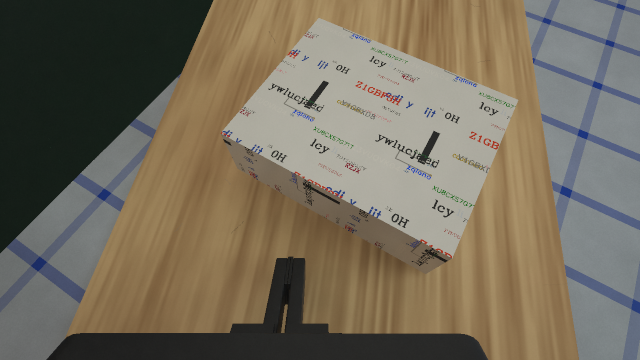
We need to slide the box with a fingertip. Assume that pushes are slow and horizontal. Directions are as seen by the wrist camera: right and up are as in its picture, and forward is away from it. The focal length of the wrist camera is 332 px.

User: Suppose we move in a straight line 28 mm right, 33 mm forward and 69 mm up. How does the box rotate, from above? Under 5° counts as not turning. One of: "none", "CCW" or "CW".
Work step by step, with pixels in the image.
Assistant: The push goes from (291, 266) to (339, 144).
In the image, it goes mostly up.
The center of mass is at (368, 136). Projected to the push's height, it's at (366, 144).
The push's line passes left of the center of mass.
Pushing up, left of the center of mass, turns it clockwise.
Answer: CW

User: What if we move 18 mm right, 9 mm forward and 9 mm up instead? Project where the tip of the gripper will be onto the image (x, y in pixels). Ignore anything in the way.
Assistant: (325, 246)

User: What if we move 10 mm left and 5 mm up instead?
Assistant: (273, 256)

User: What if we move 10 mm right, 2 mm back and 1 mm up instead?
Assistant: (309, 264)
